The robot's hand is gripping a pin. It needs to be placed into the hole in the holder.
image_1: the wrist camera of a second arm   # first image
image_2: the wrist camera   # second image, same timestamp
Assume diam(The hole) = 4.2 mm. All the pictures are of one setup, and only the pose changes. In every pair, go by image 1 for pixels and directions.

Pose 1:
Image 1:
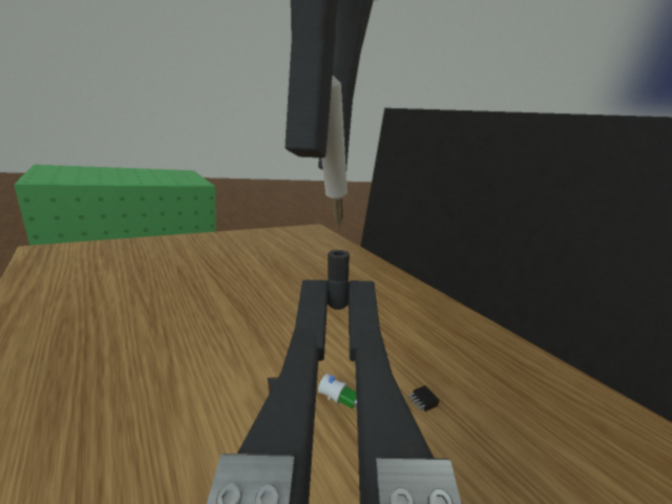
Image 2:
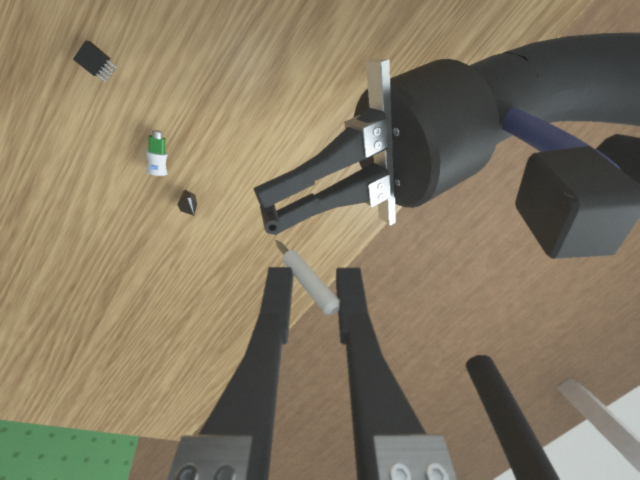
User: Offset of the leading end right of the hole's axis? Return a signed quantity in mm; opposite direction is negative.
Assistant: 0.1
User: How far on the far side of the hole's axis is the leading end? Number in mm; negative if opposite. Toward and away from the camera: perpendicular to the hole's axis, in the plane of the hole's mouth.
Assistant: 0.1
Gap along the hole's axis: 11.0 mm

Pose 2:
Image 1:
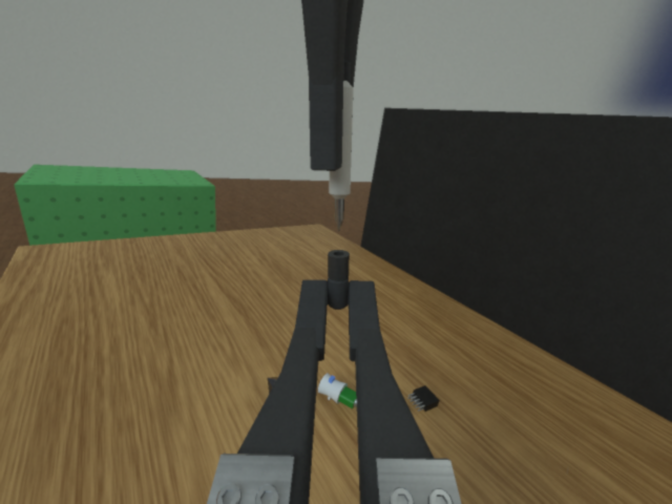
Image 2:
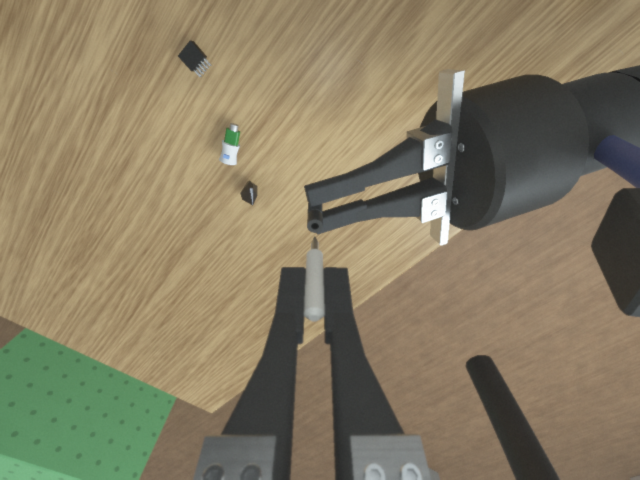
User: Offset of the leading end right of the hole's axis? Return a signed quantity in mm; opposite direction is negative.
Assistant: 0.0
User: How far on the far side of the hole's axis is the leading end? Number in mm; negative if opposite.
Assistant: 0.0
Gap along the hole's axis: 9.3 mm

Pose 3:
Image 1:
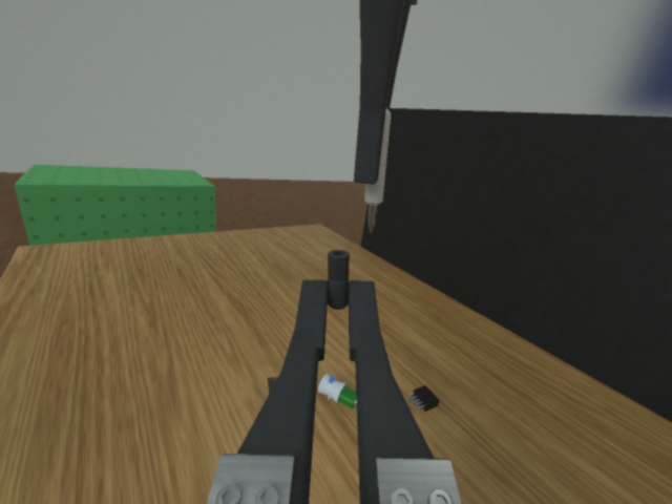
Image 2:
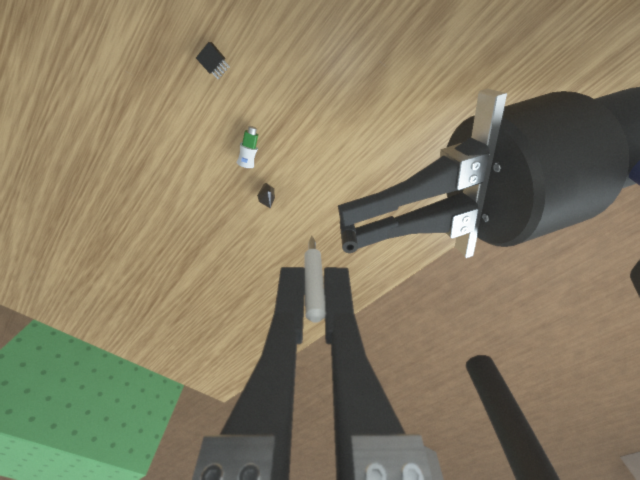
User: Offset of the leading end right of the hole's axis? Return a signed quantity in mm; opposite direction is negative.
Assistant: 13.2
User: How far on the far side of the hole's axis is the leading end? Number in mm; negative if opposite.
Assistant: 19.0
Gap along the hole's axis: 3.0 mm
